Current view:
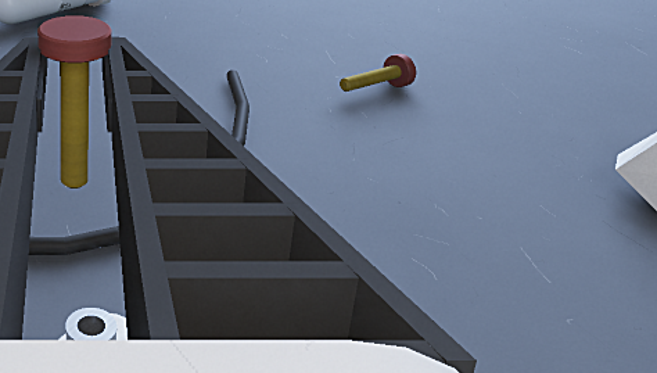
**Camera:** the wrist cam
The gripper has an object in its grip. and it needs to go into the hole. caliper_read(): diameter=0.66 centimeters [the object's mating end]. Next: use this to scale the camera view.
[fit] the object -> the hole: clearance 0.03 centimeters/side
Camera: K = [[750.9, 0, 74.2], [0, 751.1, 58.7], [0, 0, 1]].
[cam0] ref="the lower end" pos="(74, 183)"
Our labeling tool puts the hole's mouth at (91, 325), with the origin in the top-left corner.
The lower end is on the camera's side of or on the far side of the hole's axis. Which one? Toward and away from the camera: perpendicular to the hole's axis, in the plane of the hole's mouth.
far side
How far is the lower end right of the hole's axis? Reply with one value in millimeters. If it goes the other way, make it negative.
-4
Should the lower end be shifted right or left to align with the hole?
right
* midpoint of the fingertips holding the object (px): (74, 51)
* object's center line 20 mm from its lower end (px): (74, 109)
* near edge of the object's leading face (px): (74, 188)
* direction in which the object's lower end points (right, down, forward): [0.00, 0.92, 0.40]
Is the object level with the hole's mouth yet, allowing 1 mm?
no
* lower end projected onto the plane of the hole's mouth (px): (74, 308)
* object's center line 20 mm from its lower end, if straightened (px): (74, 109)
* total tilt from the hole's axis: 0°
